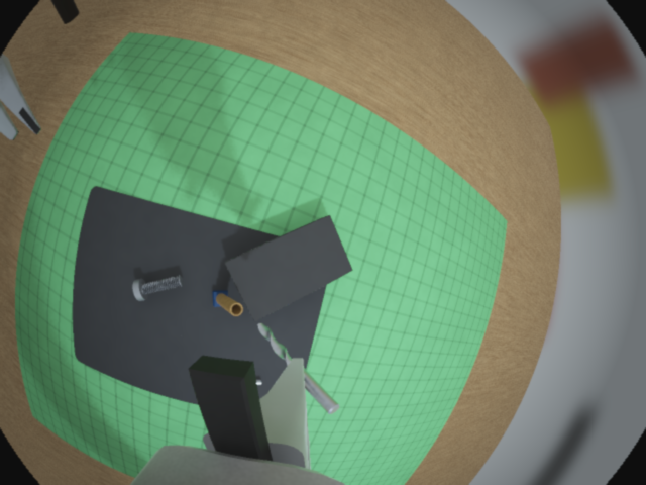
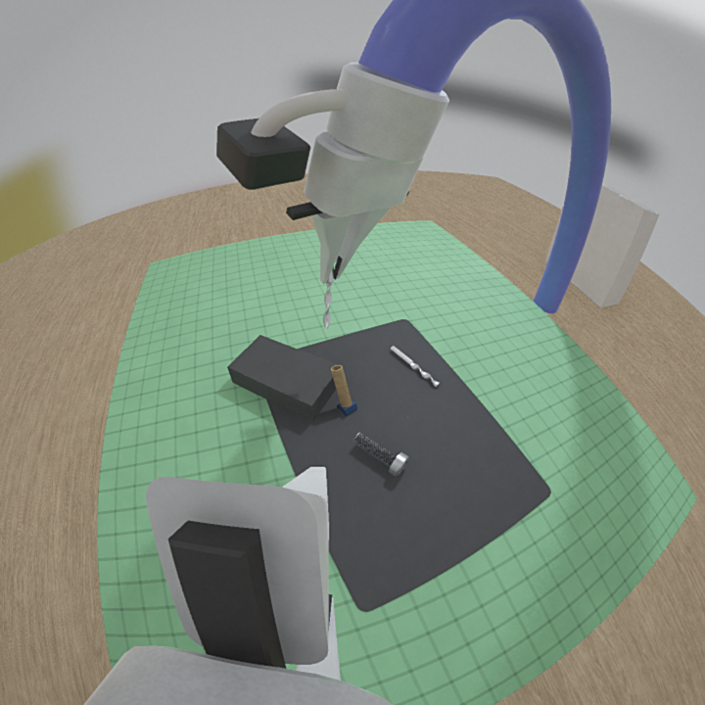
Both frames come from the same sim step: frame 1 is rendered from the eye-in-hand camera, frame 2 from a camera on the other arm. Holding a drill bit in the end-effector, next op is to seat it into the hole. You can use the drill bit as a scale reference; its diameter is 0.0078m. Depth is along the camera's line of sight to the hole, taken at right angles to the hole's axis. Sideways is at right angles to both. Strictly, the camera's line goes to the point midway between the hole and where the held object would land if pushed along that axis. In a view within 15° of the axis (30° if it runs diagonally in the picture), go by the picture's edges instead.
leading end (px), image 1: x=261, y=325
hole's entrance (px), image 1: x=236, y=309
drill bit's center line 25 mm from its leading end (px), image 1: x=279, y=347
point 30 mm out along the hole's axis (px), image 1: x=250, y=318
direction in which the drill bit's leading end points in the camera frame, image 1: [-0.62, -0.33, 0.72]
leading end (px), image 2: x=326, y=328
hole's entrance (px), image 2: x=336, y=367
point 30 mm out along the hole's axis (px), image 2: x=329, y=341
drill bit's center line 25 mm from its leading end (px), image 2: x=327, y=302
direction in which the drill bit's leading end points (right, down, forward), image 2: [-0.07, 0.96, 0.28]
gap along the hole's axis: 4.36 cm
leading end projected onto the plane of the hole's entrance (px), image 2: x=336, y=366
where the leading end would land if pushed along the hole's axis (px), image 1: x=239, y=311
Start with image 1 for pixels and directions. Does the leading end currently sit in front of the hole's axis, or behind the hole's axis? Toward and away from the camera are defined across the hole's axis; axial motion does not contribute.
behind
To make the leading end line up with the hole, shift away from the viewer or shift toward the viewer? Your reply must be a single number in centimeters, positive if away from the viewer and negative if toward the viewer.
-0.34
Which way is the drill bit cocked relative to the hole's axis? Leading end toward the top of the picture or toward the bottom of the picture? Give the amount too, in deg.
16° up
